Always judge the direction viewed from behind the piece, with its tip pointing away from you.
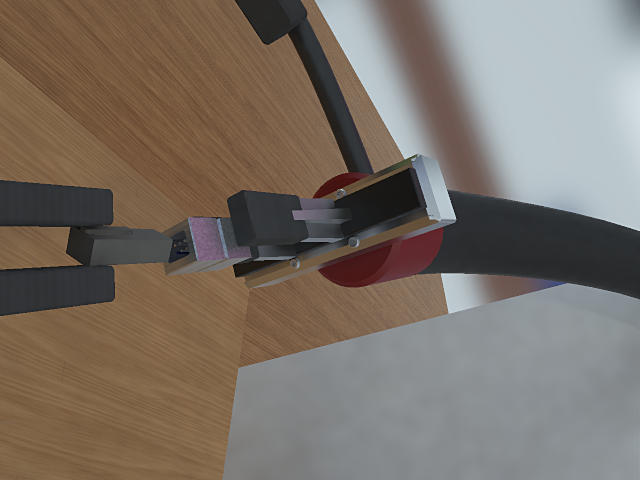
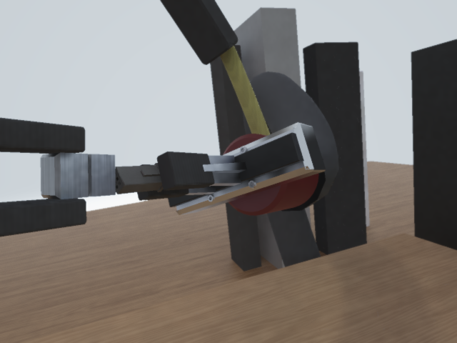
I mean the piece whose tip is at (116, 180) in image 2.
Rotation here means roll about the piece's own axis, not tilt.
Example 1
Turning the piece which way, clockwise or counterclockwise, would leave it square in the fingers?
counterclockwise
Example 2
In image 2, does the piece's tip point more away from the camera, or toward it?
toward
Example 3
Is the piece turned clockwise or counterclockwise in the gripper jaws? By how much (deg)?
20° clockwise
